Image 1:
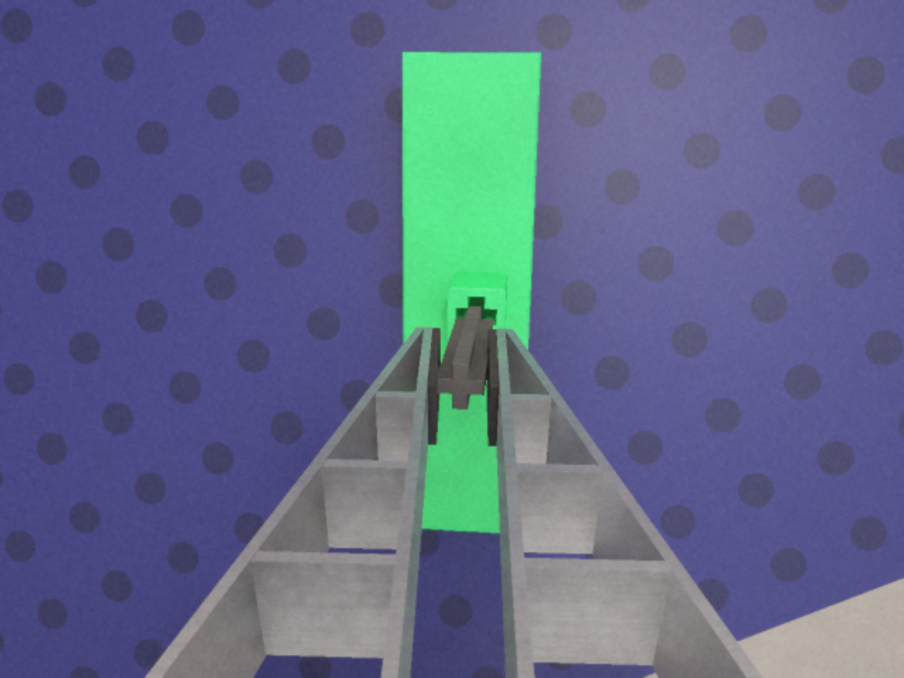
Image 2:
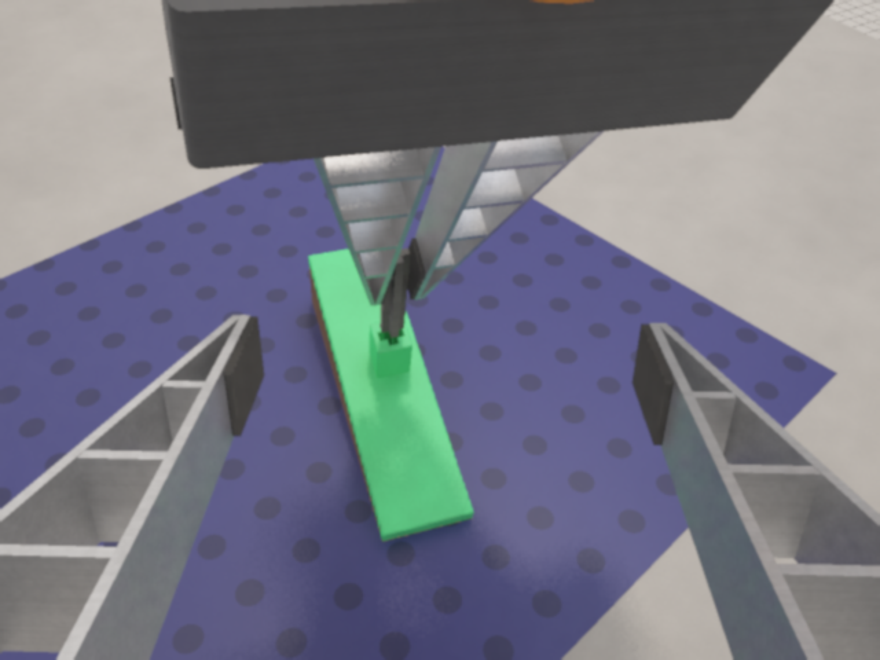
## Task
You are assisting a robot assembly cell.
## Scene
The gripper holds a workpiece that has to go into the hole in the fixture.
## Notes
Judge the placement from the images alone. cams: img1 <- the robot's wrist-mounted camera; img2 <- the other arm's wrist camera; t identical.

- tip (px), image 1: [474, 324]
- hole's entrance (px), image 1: [475, 316]
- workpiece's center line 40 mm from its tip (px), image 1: [460, 383]
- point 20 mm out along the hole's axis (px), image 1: [470, 341]
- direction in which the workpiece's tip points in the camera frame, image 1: [0.09, -0.28, 0.96]
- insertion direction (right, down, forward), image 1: [0.09, -0.28, 0.96]
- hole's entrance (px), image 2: [391, 334]
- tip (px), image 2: [391, 327]
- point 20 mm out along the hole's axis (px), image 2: [393, 301]
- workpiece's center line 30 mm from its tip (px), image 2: [395, 275]
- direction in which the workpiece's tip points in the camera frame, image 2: [-0.08, 0.57, 0.82]
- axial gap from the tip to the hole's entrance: 4.9 mm
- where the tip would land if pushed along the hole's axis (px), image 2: [391, 335]
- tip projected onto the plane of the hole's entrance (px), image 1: [475, 319]
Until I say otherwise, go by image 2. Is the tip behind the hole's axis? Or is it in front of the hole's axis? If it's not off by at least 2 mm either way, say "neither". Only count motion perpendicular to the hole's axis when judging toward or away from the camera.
neither
